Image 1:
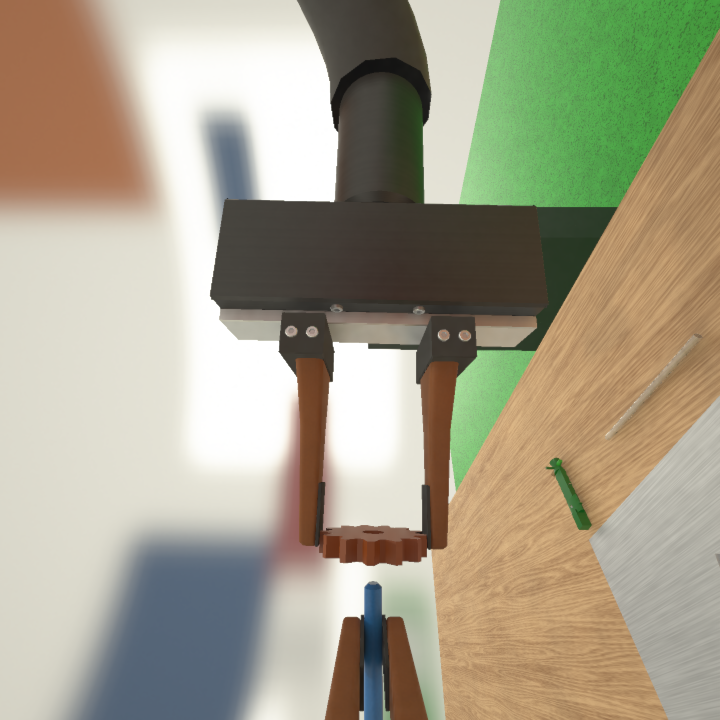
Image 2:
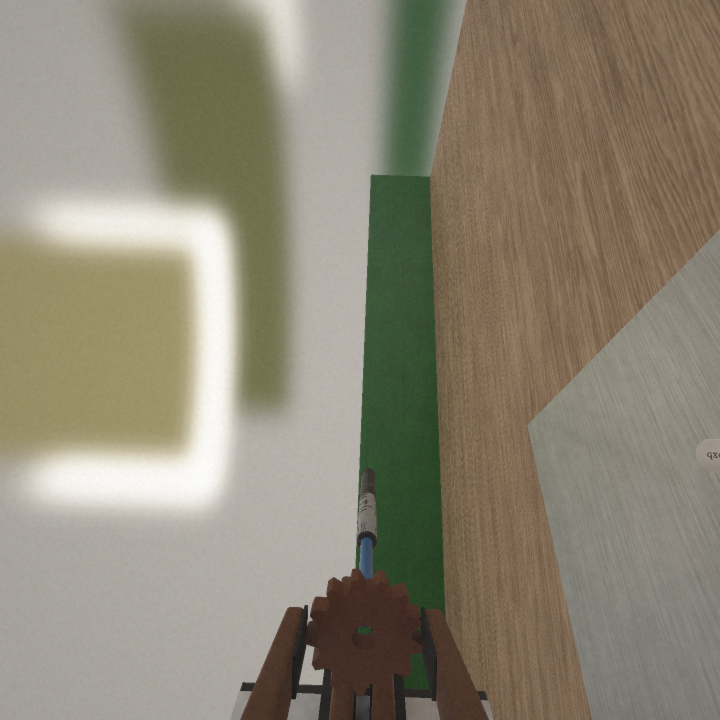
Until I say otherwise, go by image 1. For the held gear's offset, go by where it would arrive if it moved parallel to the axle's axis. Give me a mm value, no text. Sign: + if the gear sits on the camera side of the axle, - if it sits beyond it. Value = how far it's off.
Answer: -6.3
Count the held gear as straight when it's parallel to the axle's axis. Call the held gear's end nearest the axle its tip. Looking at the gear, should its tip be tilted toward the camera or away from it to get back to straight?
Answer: away
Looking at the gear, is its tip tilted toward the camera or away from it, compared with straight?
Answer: toward
